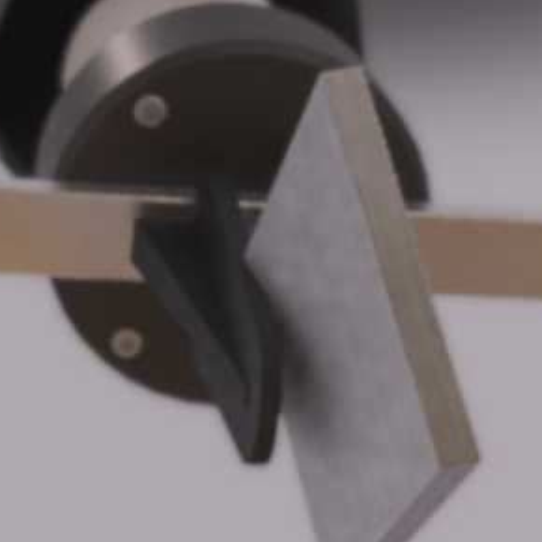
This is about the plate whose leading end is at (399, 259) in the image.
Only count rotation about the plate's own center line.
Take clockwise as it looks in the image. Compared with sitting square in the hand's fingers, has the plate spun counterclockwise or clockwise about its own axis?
counterclockwise
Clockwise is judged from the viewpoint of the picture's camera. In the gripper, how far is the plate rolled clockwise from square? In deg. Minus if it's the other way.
-14
